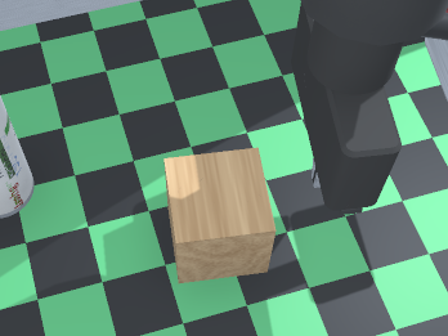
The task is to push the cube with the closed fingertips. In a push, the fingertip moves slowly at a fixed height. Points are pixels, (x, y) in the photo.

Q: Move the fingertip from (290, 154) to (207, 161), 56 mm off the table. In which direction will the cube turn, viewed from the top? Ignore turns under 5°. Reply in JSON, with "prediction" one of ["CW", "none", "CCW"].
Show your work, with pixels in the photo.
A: In the photo, it goes mostly left.
The center of mass is at (217, 217). Projected to the push's height, it's at (218, 199).
The push's line passes above the center of mass.
Pushing left, above the center of mass, turns it counterclockwise.
Answer: {"prediction": "CCW"}
